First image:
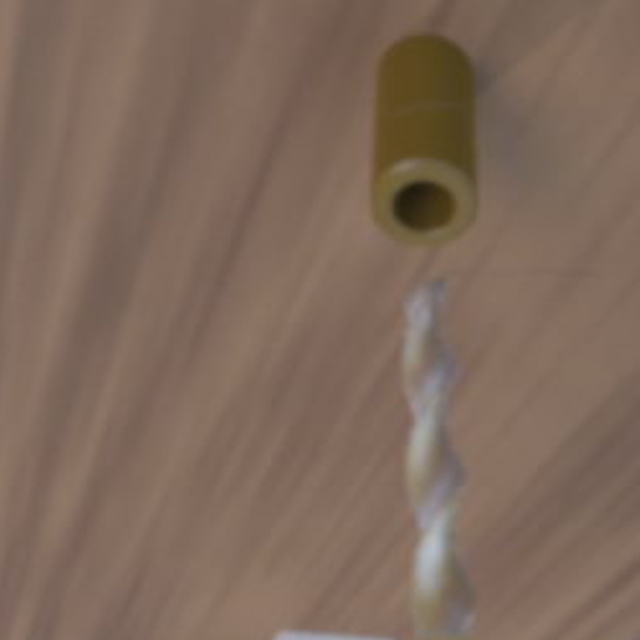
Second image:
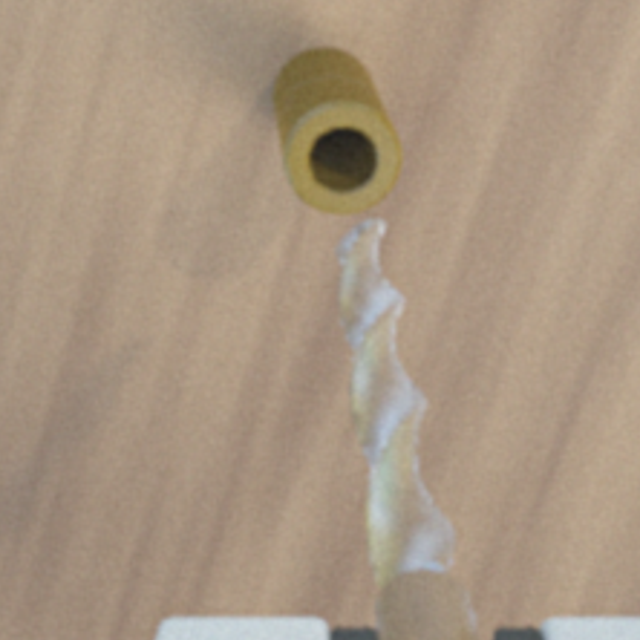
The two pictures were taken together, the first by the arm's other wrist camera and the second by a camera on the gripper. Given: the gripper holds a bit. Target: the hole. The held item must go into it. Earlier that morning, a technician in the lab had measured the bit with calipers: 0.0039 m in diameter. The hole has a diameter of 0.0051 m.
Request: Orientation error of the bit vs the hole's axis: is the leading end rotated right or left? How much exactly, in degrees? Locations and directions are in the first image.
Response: Left, 3°
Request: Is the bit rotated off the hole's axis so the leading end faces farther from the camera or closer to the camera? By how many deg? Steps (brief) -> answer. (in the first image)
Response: If it were straight, the bit would be seen about 44° from end-on
It's seen about 39° from end-on
Its rear end leans 44 - 39 = 5° closer to the camera, so its leading end points farther from the camera
Answer: Farther, 5°
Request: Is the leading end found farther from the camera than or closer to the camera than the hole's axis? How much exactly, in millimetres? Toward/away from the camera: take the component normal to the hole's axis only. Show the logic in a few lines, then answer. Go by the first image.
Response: The first image: leading end at (425, 291), hole at (423, 208)
The second image: leading end at (360, 238), hole at (343, 160)
Let g be the gap along the axis, d the offset away from the first image's camera, and s the offset to the right in the first image
s ≈ 0.2 mm
In the first image it looks 5.8 mm out along the axis: 0.64 g + 0.77 d = 5.8
In the second image it looks 5.1 mm out along the axis: 0.34 g - 0.93 d - 0.15 s = 5.1
Solving: g = 10.9 mm, d = -1.5 mm
Answer: Closer, 1.5 mm
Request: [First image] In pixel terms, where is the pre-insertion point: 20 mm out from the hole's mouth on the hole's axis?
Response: (421, 399)
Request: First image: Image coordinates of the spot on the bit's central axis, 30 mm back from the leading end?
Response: (445, 627)
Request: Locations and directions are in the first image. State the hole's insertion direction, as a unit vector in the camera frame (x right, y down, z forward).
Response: [0.00, -0.86, 0.52]
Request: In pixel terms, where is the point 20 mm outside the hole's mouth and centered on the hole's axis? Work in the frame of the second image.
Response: (378, 275)
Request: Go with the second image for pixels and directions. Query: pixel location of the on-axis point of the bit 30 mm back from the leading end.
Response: (417, 577)
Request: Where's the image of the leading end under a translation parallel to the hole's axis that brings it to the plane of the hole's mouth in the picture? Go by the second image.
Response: (343, 180)
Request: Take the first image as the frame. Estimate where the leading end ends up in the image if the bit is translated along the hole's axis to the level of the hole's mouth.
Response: (426, 193)
